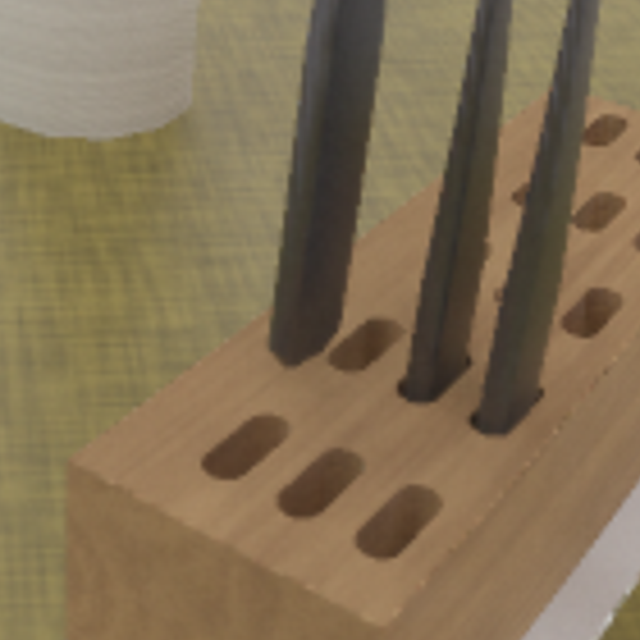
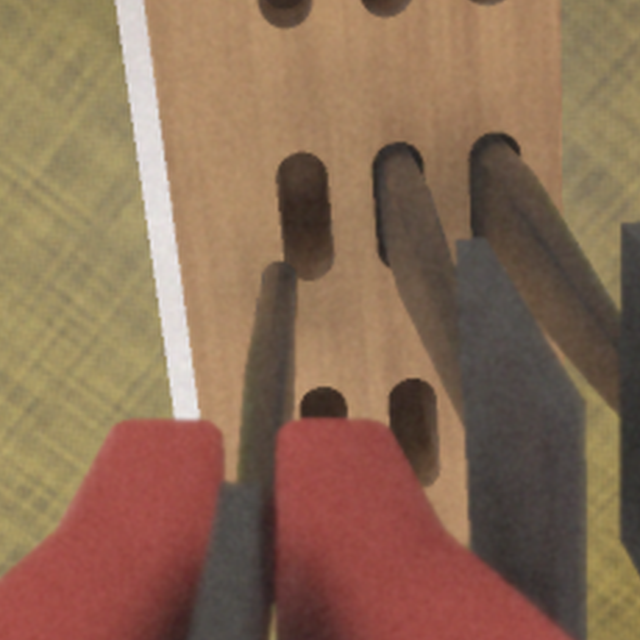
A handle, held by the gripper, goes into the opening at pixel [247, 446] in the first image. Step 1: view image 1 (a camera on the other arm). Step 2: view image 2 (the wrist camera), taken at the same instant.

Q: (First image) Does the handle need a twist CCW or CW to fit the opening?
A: It needs a 6.2° twist CCW.
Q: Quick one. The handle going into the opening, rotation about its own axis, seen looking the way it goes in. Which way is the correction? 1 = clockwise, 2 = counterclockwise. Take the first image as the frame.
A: 2
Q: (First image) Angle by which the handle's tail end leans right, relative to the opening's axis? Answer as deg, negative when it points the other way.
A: 1.5
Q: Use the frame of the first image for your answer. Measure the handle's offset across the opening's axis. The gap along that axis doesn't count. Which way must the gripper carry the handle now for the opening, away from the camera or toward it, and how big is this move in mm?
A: Toward the camera, 22.6 mm.
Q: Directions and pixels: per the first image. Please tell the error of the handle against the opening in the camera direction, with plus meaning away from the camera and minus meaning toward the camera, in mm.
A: +22.6 mm
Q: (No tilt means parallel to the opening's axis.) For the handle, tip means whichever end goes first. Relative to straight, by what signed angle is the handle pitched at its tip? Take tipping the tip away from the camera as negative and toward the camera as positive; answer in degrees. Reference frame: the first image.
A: +4.4°
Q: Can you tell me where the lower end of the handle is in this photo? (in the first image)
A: [301, 356]
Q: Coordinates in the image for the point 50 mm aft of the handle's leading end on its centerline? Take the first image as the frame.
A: [340, 78]
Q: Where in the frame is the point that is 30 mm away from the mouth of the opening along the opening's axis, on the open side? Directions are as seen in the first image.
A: [263, 286]
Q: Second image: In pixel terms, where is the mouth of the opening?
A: [326, 443]
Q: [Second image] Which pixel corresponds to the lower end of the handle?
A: [279, 311]
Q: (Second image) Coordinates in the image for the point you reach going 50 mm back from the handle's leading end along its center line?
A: [269, 410]
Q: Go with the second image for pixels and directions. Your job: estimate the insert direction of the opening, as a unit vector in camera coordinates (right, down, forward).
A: [0.02, -0.40, 0.92]
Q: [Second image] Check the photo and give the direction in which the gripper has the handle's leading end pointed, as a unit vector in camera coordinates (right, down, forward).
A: [0.05, -0.32, 0.95]
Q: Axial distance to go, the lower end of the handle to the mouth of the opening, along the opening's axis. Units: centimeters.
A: 0.23 cm
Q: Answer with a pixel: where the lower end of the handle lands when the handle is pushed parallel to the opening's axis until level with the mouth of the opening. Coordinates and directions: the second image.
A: [279, 307]
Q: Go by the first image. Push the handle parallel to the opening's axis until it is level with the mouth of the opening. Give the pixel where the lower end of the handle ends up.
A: [300, 367]
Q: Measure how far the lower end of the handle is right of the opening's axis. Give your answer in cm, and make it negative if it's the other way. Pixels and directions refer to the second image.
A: -0.61
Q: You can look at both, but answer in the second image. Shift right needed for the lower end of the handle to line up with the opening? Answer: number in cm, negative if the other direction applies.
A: 0.61
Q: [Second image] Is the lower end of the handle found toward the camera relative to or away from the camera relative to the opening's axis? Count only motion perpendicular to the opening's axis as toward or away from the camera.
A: Toward
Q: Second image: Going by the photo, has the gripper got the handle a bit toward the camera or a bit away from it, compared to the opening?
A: A bit toward the camera, 22.9 mm.
